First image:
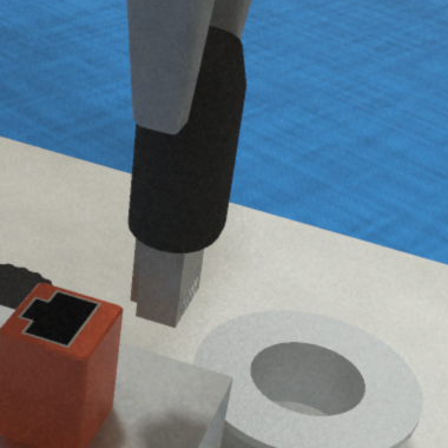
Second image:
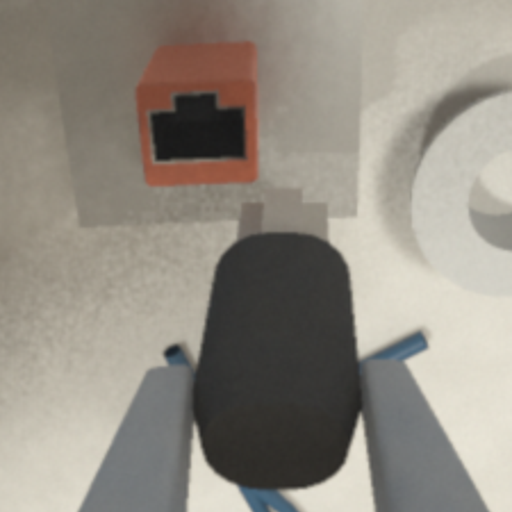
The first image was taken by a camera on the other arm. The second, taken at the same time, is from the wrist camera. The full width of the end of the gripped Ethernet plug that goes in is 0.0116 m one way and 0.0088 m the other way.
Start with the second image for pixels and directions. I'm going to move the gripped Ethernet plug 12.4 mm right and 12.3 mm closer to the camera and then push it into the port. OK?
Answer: No. That move goes the wrong way. Swing the gripped Ethernet plug's back end 2.7° right, pivoting on its leading end. Shift the gripped Ethernet plug 12.4 mm left and 12.3 mm closer to the camera. Then guide it straight in.
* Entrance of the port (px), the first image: (62, 318)
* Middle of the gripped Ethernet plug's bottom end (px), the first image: (167, 302)
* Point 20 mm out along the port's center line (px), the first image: (69, 205)
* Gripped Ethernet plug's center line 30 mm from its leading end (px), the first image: (187, 136)
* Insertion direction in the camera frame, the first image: [-0.09, 0.82, 0.56]
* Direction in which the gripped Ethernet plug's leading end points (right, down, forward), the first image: [-0.07, 0.80, 0.60]
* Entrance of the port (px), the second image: (197, 135)
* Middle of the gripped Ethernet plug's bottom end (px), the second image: (284, 222)
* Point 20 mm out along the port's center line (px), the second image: (183, 201)
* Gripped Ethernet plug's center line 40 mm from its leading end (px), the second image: (276, 420)
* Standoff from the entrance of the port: 0.4 mm
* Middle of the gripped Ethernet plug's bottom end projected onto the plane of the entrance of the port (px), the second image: (284, 221)
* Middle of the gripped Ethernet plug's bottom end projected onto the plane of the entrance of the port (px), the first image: (167, 304)
